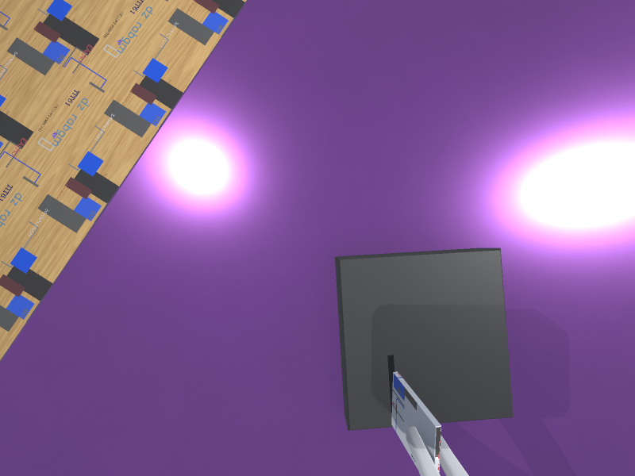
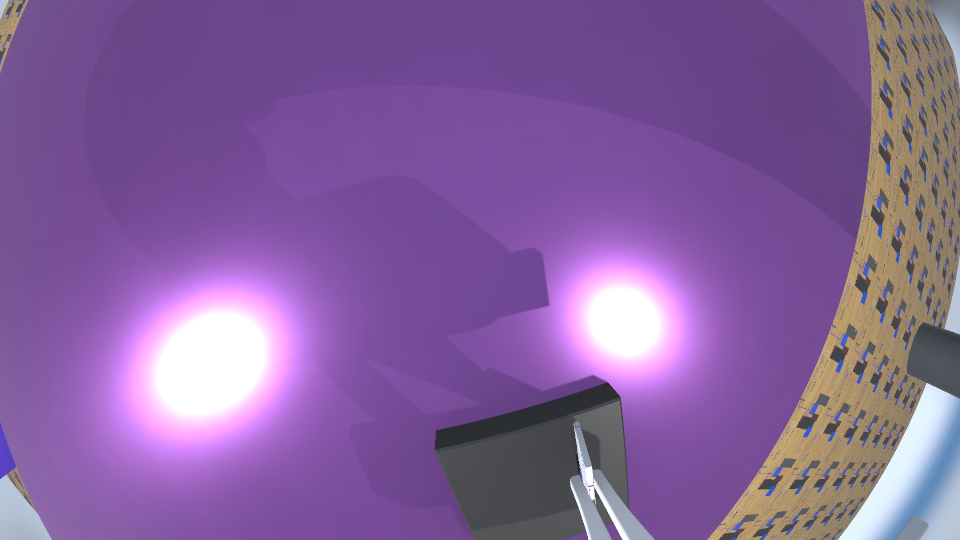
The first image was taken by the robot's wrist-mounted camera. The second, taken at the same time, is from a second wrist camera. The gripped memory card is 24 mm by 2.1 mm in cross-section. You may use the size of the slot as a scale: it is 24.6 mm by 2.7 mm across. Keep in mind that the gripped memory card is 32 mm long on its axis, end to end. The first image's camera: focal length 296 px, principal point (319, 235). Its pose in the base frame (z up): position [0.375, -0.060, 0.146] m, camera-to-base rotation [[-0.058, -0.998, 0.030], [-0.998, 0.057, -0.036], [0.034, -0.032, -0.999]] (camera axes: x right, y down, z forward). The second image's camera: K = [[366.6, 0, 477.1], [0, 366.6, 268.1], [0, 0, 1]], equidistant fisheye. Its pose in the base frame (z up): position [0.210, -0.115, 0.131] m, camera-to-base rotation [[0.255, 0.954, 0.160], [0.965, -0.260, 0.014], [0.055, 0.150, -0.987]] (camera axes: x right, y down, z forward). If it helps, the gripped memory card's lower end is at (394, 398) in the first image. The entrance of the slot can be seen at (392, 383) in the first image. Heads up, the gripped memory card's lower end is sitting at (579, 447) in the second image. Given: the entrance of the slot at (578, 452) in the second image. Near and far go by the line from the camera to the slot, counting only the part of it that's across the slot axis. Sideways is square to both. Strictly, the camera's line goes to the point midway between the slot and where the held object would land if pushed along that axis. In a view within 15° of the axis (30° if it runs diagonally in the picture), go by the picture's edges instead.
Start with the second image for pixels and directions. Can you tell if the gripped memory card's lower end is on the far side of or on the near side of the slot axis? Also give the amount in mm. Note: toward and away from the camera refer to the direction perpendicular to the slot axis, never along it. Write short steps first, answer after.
The second image: leading end at (579, 447), slot at (578, 452)
The first image: leading end at (394, 398), slot at (392, 383)
Let g be the gap along the axis, d the offset away from the second image's camera, and s the offset to the right in the second image
s ≈ 1.3 mm
In the second image it looks -1.5 mm out along the axis: 0.67 g + 0.74 d = -1.5
In the first image it looks 5.0 mm out along the axis: 0.48 g - 0.85 d - 0.23 s = 5.0
Solving: g = 2.9 mm, d = -4.6 mm
So: Near side, 4.6 mm
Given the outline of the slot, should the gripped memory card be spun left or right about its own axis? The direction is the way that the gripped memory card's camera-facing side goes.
Left
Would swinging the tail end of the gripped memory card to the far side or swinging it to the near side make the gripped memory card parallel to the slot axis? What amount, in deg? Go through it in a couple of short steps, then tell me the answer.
If it were straight, the gripped memory card would be seen about 41° from end-on
It's seen about 32° from end-on
Its tail end leans 41 - 32 = 9° to the near side, so its leading end points to the far side
So: Far side, 9 deg
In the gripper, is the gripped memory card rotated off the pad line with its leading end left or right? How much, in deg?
Right, 9 deg
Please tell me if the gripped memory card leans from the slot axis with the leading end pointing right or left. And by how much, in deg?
Right, 6 deg
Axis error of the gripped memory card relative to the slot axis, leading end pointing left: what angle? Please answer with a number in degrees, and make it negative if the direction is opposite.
-6
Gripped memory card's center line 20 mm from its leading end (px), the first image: (418, 433)
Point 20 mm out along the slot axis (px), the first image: (407, 408)
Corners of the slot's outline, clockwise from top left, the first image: (387, 355), (393, 355), (397, 411), (391, 412)
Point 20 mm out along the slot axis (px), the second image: (593, 483)
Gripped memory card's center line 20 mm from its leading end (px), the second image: (586, 475)
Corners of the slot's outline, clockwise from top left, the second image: (571, 430), (577, 428), (584, 471), (578, 473)
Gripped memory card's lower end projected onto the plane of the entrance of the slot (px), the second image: (577, 443)
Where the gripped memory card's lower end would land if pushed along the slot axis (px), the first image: (392, 394)
